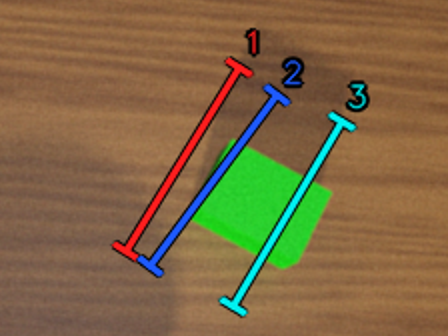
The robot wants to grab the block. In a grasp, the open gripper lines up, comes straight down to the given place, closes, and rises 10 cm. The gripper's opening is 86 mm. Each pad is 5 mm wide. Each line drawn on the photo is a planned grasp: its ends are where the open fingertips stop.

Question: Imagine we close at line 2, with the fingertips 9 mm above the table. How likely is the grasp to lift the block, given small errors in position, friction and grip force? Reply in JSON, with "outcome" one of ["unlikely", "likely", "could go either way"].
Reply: {"outcome": "likely"}
